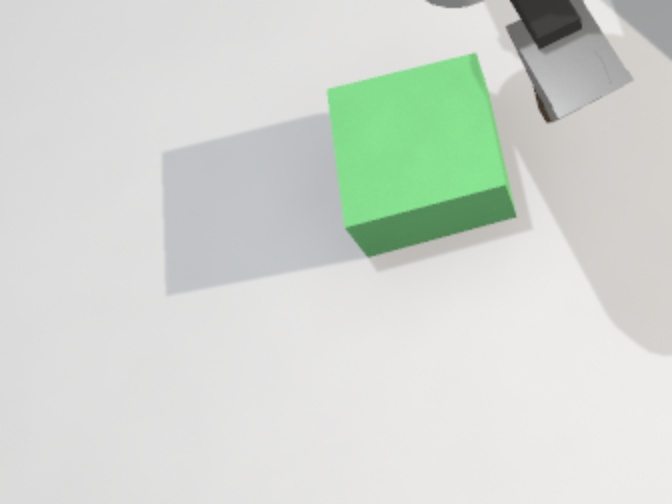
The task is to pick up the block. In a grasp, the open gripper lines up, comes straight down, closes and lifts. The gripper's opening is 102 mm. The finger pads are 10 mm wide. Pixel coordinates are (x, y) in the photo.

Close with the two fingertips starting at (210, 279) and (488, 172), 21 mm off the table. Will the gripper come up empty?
Yes.
